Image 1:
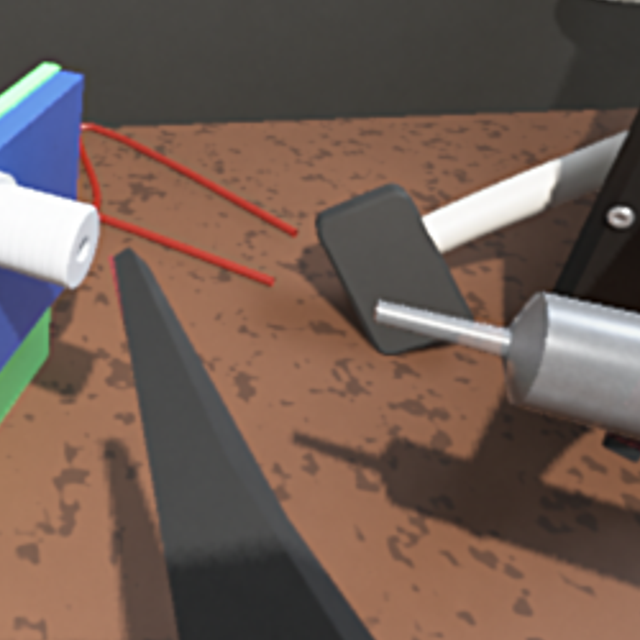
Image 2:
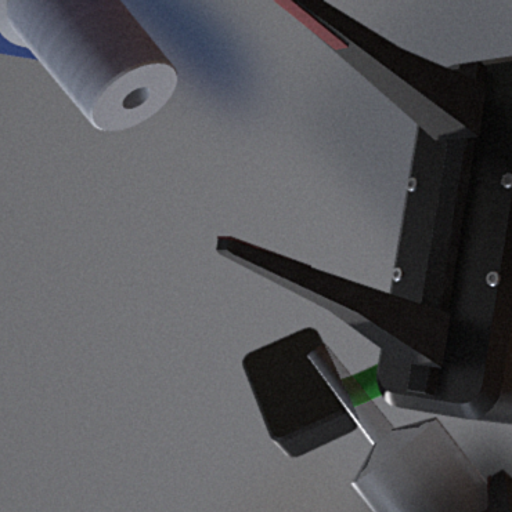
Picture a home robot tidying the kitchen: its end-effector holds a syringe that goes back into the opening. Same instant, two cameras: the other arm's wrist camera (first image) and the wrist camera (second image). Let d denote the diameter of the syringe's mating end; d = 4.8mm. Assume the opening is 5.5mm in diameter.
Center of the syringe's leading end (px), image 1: (376, 311)
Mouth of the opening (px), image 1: (83, 248)
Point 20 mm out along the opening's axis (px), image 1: (178, 276)
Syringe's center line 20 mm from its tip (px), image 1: (507, 344)
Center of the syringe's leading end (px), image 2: (316, 349)
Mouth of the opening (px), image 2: (136, 98)
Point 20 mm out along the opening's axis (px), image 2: (210, 189)
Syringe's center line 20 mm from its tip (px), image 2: (385, 437)
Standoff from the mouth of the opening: 54.2 mm
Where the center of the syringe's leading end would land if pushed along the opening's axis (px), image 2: (113, 103)
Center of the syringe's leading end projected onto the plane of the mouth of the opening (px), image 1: (91, 231)
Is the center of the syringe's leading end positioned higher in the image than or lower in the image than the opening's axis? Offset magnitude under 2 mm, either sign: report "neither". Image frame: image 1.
Higher
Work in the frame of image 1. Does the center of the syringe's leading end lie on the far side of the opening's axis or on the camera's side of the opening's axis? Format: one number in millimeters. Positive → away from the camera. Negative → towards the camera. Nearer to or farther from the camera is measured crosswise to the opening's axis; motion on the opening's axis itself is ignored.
2.3
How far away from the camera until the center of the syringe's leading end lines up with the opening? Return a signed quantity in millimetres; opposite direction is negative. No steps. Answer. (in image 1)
-2.3
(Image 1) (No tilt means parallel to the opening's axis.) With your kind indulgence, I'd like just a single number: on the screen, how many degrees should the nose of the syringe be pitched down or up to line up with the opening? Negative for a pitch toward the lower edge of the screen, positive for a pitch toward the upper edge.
+2.0°
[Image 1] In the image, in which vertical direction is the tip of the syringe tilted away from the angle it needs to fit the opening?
Down
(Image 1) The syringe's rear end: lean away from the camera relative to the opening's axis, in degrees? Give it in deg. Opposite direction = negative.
2.7
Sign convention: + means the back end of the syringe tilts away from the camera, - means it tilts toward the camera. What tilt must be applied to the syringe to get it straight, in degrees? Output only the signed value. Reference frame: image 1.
-2.7
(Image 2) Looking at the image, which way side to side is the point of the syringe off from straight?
Right
